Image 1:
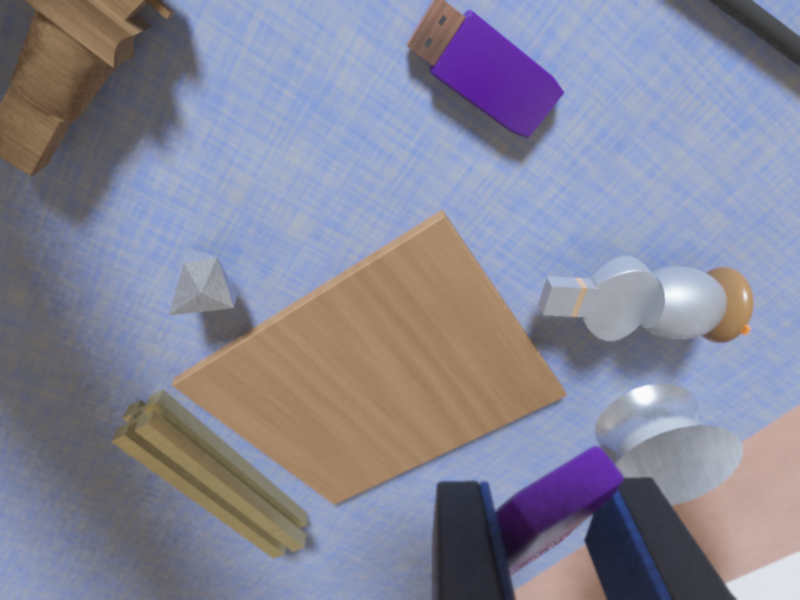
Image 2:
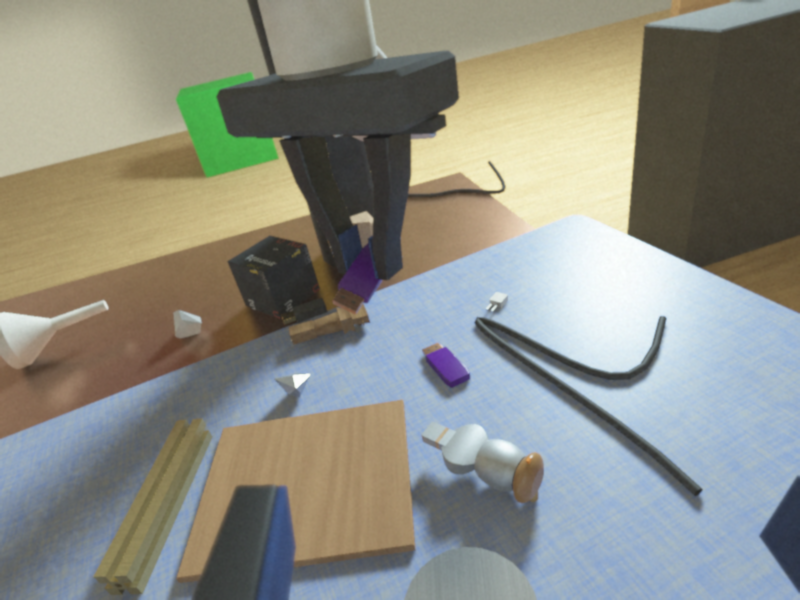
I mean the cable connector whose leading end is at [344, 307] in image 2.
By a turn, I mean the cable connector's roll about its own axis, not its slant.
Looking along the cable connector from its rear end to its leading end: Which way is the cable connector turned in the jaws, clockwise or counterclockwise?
Counterclockwise

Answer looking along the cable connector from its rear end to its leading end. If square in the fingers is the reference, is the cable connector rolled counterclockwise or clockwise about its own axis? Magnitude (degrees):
Counterclockwise, 27°
